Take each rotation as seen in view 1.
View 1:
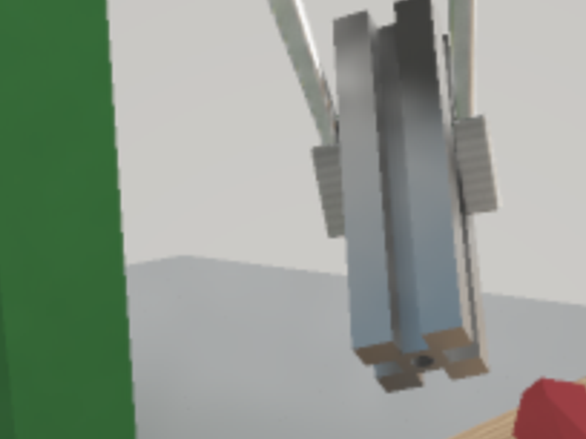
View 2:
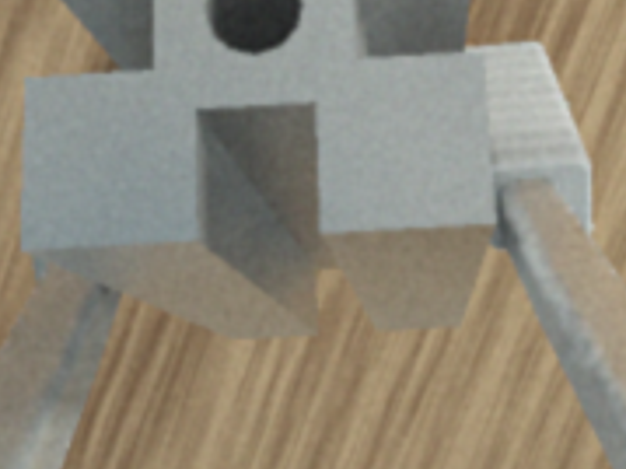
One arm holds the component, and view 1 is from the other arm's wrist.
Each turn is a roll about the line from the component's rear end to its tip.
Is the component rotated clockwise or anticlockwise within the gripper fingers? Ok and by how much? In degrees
anticlockwise, 2 degrees
